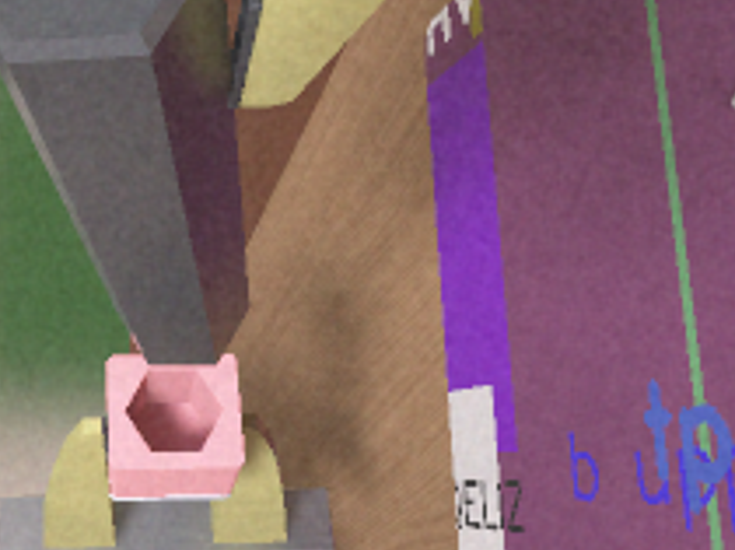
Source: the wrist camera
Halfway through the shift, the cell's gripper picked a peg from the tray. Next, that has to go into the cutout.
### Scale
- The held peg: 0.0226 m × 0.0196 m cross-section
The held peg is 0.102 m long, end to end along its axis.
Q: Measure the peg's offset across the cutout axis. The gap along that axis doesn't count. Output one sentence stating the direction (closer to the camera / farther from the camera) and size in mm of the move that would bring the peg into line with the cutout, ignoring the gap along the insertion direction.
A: Move it 5.6 mm farther from the camera.
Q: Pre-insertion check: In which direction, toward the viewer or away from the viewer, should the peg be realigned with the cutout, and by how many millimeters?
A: Away from the viewer, 5.6 mm
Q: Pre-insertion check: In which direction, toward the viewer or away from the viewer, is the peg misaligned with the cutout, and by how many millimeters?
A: Toward the viewer, 5.6 mm
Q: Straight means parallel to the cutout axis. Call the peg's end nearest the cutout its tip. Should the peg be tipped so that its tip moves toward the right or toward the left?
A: Its tip should move toward the left.
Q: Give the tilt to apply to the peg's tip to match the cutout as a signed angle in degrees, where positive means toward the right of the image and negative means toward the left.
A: -7°
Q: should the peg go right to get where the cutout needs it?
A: yes
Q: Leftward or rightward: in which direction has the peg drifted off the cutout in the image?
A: Leftward
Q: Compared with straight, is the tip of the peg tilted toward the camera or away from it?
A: The tip is tilted 8° away from the camera.
